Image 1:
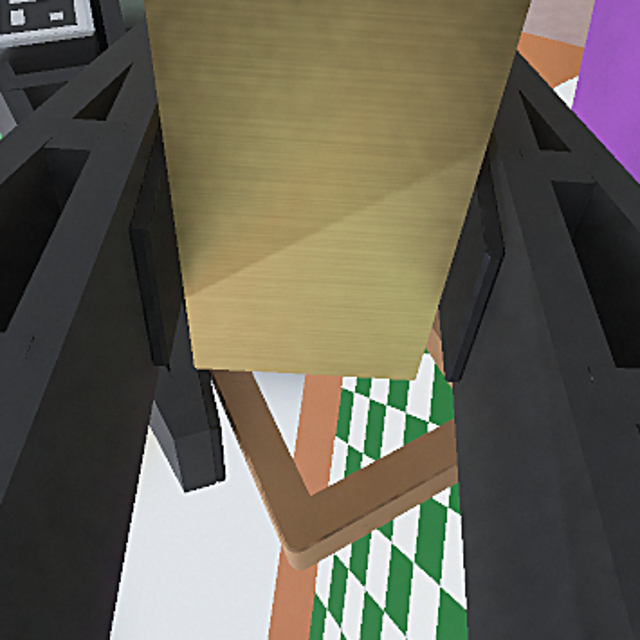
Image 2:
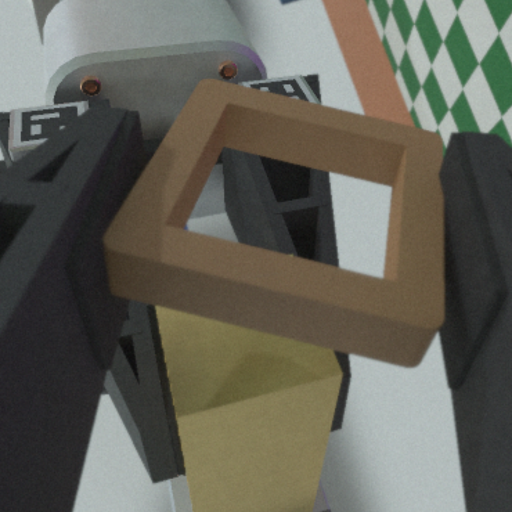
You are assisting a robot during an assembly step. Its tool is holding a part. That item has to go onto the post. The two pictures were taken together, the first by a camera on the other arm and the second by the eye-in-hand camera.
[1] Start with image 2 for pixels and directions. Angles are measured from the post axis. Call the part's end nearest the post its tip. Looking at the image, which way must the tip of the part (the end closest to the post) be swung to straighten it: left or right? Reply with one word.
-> right
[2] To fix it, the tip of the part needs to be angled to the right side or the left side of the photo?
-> It needs to be angled to the right side.
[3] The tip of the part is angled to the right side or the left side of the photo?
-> It is angled to the left side.
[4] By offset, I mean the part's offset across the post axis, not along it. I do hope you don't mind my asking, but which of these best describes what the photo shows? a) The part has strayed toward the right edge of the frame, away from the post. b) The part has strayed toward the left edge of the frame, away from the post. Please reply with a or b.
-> a
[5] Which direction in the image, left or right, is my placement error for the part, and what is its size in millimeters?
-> Right, 6 mm
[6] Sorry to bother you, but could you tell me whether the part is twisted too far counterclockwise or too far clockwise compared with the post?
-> Clockwise
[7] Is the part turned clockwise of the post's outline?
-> Yes.
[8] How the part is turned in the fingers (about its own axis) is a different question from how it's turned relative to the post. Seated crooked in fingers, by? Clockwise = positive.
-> +9°
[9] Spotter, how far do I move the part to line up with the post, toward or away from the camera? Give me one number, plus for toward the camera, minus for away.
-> +2 mm
